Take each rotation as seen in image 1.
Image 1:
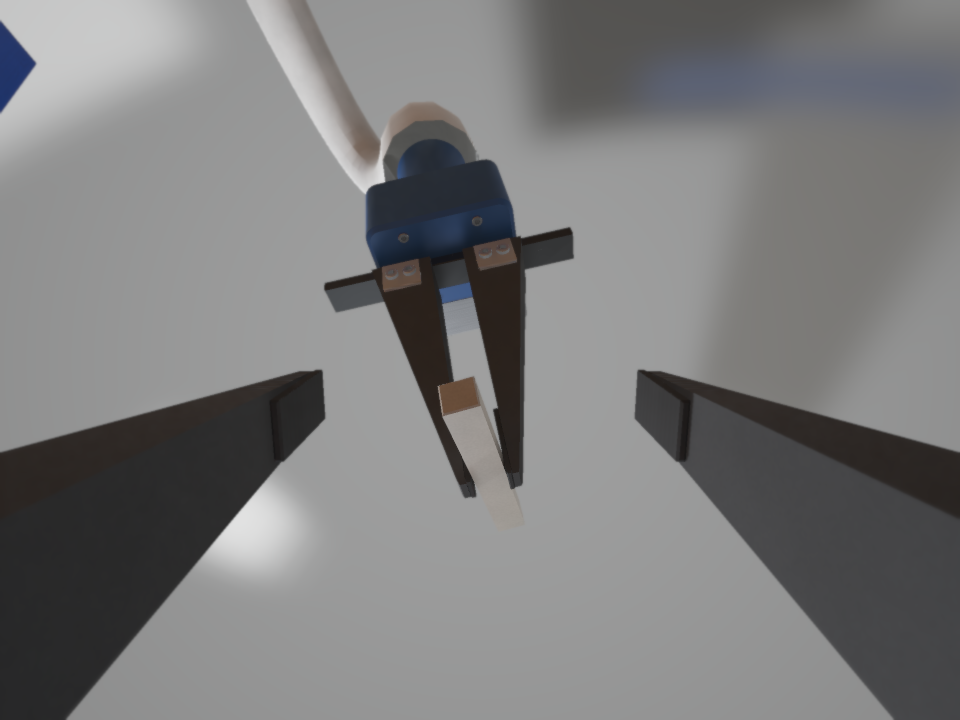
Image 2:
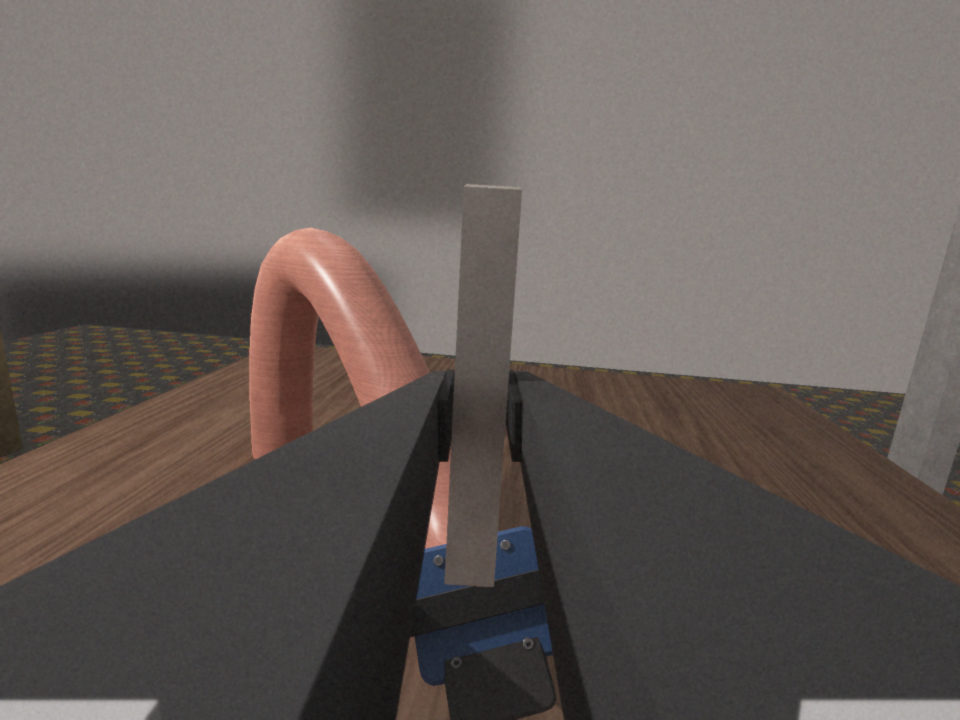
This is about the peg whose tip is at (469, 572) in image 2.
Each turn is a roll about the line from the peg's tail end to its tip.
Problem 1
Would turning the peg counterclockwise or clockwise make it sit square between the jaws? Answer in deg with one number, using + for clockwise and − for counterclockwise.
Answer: 1
